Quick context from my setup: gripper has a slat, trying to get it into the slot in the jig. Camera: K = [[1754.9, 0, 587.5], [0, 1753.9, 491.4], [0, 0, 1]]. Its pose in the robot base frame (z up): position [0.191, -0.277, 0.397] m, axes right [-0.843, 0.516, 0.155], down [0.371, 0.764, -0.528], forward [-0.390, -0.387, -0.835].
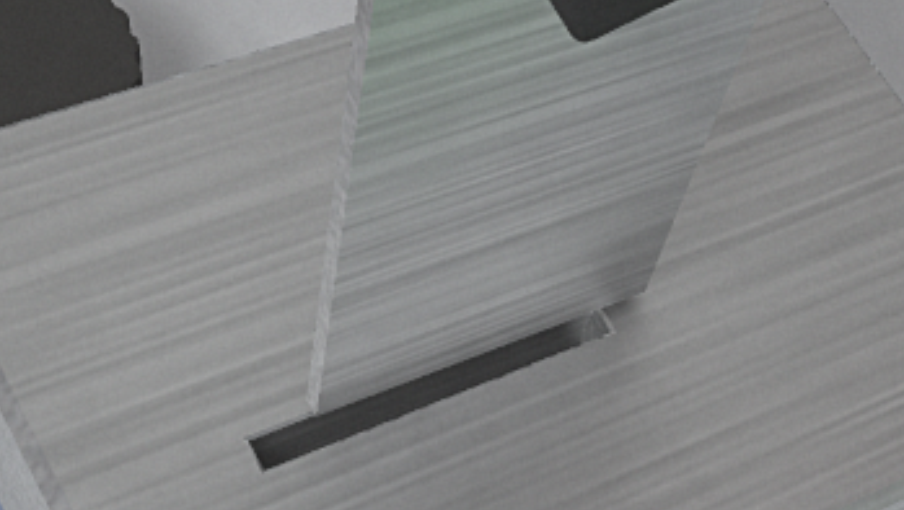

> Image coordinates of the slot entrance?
(437,382)

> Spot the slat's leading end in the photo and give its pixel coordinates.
(482,344)

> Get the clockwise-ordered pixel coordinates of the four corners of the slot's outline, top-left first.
(248,439), (595,303), (612,330), (264,469)

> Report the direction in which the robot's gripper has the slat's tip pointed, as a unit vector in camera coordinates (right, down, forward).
[-0.20, 0.47, 0.86]

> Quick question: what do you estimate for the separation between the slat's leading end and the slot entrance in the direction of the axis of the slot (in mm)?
1.4 mm

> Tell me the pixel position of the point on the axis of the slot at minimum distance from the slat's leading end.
(439,375)

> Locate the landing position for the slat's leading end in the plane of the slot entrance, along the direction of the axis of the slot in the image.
(480,351)

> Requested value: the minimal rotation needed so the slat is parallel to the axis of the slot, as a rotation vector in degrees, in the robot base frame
[-1, 1, 0]

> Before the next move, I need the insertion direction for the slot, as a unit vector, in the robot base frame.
[0.00, -0.09, -1.00]

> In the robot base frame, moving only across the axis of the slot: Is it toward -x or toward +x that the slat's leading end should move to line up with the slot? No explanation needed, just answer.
+x

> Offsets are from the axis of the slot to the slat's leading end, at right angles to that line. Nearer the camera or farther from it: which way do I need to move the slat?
Nearer the camera.

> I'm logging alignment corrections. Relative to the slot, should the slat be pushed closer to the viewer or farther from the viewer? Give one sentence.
It should be pushed closer to the viewer.

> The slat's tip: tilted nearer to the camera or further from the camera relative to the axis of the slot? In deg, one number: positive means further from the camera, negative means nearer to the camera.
-1.1

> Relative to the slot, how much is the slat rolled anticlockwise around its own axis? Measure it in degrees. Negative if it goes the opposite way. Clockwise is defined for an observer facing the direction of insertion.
-0.4
